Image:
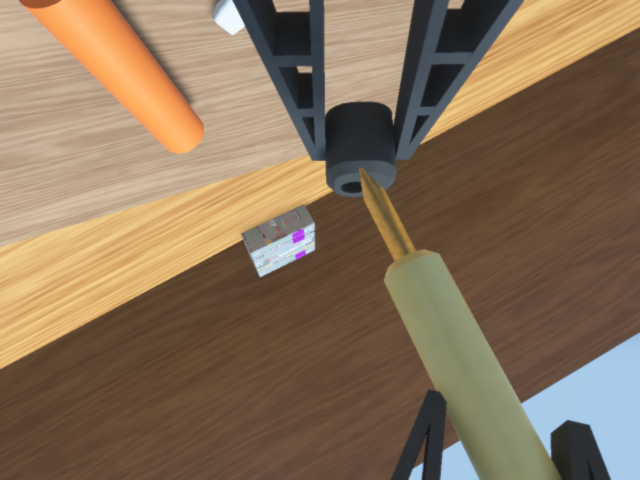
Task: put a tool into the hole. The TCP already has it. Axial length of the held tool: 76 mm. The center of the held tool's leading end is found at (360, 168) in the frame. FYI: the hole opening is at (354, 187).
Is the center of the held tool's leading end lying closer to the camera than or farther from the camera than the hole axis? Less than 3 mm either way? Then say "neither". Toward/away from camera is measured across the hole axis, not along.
closer

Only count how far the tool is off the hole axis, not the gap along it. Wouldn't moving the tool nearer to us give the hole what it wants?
No

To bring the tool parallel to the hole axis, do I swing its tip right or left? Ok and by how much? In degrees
right, 22°

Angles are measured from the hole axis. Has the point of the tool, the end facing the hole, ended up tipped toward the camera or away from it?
Away from it

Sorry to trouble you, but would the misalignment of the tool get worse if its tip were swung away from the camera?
Yes
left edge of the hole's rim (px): (340, 188)
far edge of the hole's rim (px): (354, 192)
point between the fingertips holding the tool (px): (499, 413)
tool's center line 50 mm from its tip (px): (463, 369)
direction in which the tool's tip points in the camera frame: [-0.37, -0.86, 0.36]
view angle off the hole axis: 66°
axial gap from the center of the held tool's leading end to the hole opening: 0 mm
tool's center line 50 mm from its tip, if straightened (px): (370, 388)
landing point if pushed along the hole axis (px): (360, 166)
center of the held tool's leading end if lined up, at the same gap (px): (354, 188)
